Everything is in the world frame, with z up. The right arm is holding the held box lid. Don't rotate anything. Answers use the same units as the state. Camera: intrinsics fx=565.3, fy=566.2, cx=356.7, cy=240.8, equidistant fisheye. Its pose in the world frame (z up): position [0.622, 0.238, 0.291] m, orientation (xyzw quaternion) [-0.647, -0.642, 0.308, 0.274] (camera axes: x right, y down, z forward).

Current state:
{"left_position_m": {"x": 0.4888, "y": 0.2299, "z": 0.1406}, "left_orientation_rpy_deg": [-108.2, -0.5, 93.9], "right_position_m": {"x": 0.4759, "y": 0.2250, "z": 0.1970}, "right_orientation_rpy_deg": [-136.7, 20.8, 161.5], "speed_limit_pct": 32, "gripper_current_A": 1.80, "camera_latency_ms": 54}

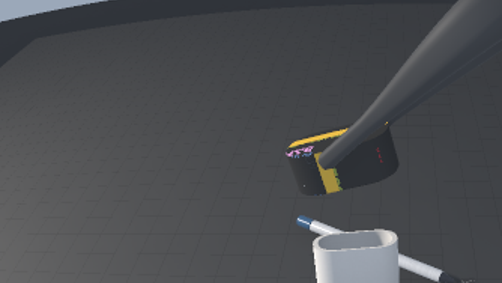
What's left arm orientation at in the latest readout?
[-108.2, -0.5, 93.9]

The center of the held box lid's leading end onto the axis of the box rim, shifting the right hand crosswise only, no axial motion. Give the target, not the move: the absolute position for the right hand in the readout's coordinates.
{"x": 0.4740, "y": 0.2252, "z": 0.1964}
